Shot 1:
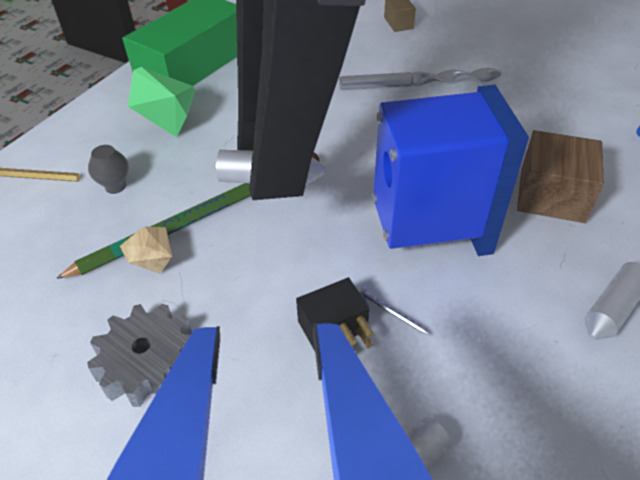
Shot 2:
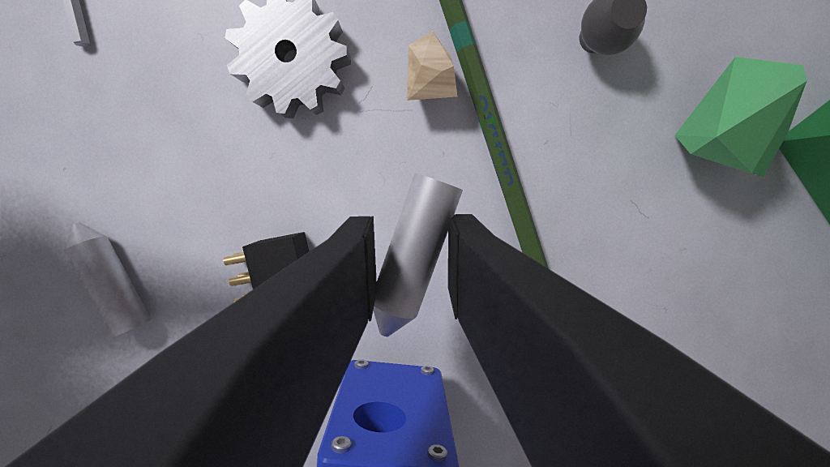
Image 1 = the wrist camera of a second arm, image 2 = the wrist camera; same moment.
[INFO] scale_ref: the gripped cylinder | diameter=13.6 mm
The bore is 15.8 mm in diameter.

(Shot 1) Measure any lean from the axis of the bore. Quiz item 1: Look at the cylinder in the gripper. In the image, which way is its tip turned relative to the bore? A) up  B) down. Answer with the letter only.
B

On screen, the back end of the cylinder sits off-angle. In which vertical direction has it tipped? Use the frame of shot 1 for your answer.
Up

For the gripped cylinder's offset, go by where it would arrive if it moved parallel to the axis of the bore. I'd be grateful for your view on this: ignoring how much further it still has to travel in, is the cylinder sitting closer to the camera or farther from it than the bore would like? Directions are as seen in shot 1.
closer

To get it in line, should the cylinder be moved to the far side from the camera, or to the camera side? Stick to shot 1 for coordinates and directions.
To the far side from the camera, 4.0 mm.

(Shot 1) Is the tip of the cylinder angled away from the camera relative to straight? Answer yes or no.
no

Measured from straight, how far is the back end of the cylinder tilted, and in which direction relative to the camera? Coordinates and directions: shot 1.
9°, away from the camera

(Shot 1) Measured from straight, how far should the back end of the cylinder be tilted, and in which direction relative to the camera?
9°, toward the camera

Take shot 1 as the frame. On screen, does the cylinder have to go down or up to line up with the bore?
Down
